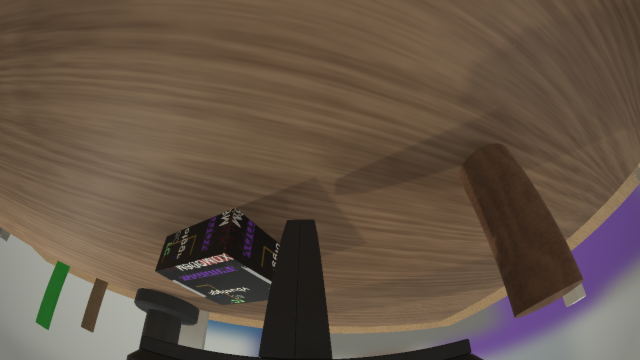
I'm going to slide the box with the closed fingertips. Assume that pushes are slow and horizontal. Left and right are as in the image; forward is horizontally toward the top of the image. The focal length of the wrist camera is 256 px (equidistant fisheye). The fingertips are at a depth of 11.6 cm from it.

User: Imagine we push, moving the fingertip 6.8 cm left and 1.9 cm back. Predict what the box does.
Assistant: It slides, and turns counterclockwise by about 40° (seen from above).

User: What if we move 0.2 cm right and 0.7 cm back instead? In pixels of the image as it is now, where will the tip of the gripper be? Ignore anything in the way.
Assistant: (306, 233)

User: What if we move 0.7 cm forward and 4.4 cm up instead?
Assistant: (297, 313)

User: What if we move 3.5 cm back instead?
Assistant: (305, 259)

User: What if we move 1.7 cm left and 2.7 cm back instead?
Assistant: (272, 252)

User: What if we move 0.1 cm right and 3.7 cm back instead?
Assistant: (306, 261)
